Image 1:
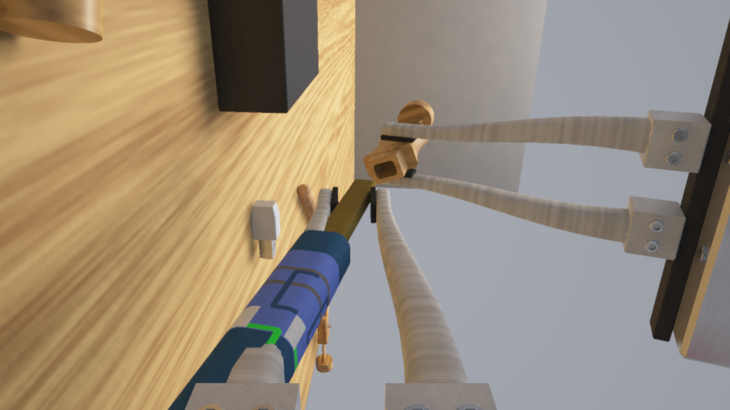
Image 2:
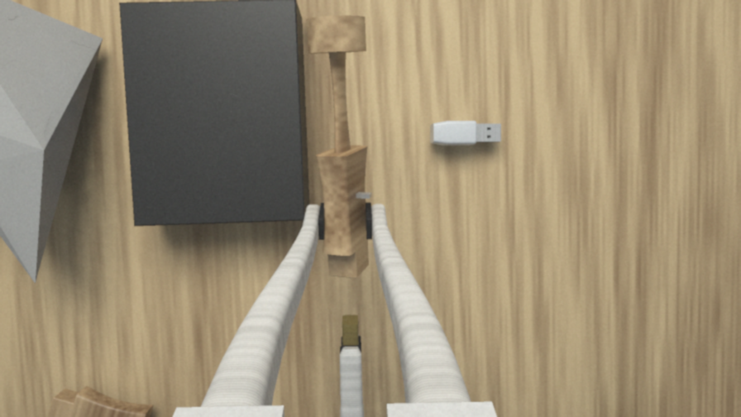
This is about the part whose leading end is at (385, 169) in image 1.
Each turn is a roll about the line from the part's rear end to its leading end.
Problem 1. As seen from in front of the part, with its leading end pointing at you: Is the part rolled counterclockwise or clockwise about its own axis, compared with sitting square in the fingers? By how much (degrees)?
Counterclockwise, 21°
